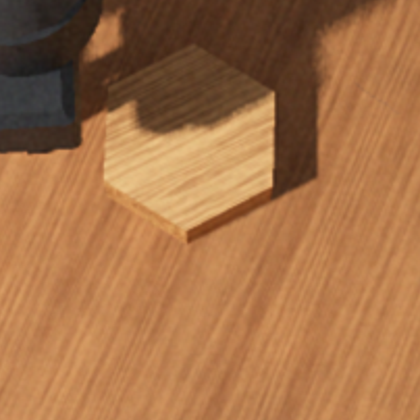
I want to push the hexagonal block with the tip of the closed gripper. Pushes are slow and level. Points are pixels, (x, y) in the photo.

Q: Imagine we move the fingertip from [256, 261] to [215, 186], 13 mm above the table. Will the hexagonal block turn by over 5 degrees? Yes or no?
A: No
